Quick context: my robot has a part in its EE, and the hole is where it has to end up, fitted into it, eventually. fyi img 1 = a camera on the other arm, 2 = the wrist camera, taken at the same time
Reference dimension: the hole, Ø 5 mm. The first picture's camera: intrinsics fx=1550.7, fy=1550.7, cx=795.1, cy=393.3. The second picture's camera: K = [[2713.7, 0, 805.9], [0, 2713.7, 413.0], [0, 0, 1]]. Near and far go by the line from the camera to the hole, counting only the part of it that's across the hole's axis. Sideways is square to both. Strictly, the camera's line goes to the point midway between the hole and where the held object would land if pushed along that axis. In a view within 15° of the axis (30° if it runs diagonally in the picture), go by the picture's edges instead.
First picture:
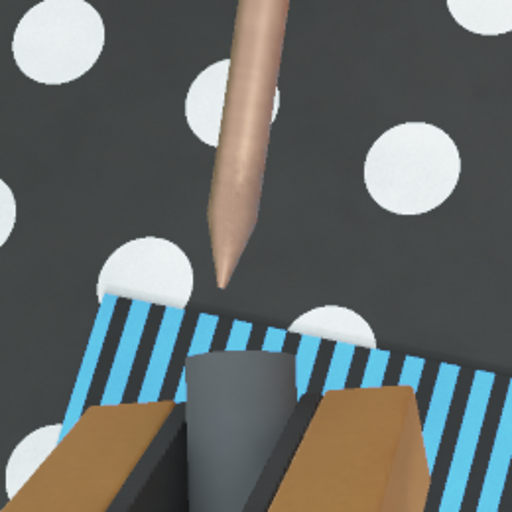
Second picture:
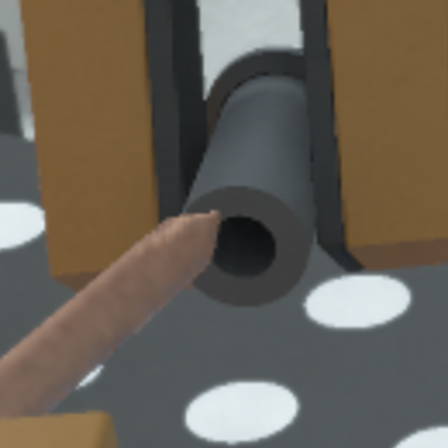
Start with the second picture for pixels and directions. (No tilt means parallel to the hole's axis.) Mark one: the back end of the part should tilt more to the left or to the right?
right
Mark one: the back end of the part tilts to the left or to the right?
left
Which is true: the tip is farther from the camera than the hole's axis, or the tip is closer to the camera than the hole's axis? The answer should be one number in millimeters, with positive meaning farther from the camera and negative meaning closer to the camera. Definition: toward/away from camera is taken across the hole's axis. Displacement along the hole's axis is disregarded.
-4.3
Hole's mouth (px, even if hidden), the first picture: (241,358)
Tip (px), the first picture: (221,288)
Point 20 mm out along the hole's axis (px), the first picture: (234,148)
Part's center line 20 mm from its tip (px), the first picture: (254,68)
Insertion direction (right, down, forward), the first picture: [0.07, 0.99, -0.11]
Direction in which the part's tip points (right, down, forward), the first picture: [-0.14, 0.99, -0.02]
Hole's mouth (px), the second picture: (242,247)
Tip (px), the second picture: (216,216)
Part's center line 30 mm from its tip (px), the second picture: (37,374)
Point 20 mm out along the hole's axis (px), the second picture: (202,369)
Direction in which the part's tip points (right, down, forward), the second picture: [0.16, -0.38, 0.91]
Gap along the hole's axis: 5.7 mm
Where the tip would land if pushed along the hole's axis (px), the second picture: (228,185)
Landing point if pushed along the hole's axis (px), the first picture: (223,350)
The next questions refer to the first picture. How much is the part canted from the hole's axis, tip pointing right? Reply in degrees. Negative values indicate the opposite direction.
-9
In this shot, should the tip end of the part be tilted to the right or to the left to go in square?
It should be tilted to the right.
